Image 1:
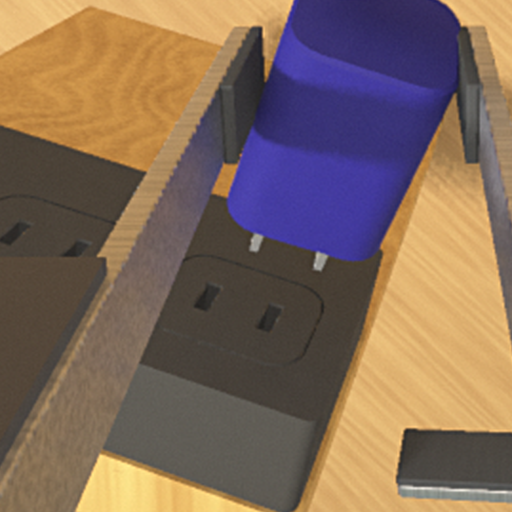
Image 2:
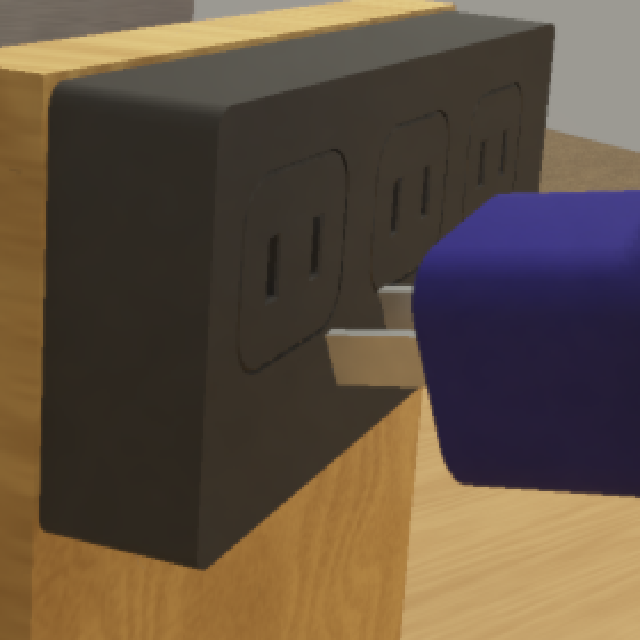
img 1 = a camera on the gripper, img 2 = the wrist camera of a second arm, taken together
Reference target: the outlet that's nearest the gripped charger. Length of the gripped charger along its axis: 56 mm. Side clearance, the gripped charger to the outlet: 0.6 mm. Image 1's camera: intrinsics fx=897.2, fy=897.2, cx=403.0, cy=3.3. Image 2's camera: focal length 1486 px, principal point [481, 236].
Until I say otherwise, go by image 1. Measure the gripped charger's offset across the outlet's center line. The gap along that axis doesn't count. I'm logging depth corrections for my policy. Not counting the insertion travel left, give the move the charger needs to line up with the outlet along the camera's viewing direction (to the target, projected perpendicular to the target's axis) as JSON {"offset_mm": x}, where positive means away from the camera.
{"offset_mm": -5.0}

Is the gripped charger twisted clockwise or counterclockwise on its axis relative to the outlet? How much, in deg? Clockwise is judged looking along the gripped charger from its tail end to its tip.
Counterclockwise, 11°

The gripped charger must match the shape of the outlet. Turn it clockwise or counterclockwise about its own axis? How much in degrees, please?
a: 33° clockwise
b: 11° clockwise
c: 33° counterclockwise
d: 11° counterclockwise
b

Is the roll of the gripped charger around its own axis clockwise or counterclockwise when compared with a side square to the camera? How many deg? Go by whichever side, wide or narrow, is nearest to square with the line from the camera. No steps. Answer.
Counterclockwise, 7°

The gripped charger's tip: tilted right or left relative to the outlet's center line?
Left

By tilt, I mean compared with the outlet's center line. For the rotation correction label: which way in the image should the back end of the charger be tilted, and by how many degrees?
Left, 6°

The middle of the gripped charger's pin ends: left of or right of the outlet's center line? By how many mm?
Right, 6.8 mm

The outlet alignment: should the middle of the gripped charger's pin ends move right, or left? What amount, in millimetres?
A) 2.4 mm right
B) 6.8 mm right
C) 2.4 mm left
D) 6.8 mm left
D

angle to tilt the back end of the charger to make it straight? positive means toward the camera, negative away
-13°

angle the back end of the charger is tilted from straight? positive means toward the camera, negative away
+13°
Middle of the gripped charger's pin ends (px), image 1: [287, 249]
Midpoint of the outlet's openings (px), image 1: [238, 306]
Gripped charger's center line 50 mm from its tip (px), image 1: [367, 52]
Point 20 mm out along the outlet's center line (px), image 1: [257, 218]
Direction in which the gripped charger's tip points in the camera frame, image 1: [-0.33, 0.79, 0.52]
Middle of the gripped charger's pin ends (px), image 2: [358, 333]
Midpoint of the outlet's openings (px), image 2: [296, 257]
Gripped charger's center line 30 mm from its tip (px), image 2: [591, 338]
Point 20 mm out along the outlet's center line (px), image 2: [448, 284]
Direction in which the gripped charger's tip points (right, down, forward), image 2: [-0.89, 0.01, 0.46]
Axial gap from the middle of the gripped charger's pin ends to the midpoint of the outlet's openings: 11.2 mm
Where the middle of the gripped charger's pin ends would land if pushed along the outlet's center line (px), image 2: [273, 317]
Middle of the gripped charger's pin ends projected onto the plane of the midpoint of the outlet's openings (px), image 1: [277, 296]

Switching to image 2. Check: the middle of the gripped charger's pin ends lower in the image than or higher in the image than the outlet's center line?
Lower

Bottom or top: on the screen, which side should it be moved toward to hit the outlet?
top
